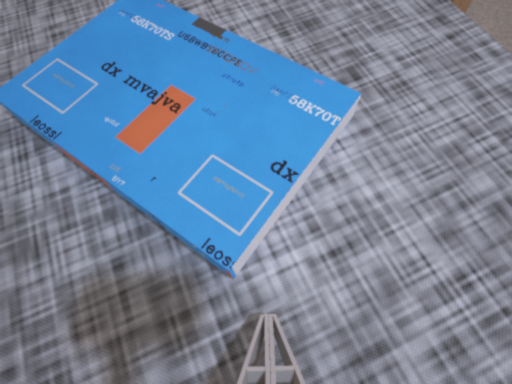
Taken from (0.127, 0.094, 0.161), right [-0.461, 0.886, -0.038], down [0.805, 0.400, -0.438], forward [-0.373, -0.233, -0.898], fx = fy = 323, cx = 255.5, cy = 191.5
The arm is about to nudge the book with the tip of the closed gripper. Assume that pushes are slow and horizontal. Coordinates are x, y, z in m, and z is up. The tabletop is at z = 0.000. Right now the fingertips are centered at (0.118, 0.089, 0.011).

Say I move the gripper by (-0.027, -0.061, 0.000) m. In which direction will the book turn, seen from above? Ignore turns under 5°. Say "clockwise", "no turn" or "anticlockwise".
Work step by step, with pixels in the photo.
The push goes from (268, 322) to (184, 212).
In the photo, it goes mostly up.
The center of mass is at (175, 105).
The push's line passes left of the center of mass.
Pushing up, left of the center of mass, turns it clockwise.
Answer: clockwise
